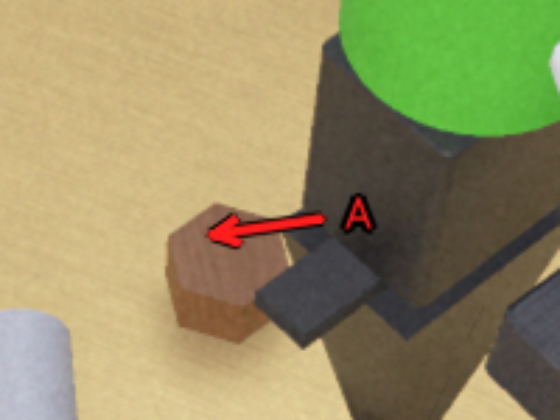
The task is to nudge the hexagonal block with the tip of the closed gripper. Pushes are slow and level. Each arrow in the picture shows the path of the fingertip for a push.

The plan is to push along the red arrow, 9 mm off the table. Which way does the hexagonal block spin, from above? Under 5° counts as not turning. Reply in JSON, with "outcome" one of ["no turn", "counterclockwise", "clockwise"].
{"outcome": "counterclockwise"}
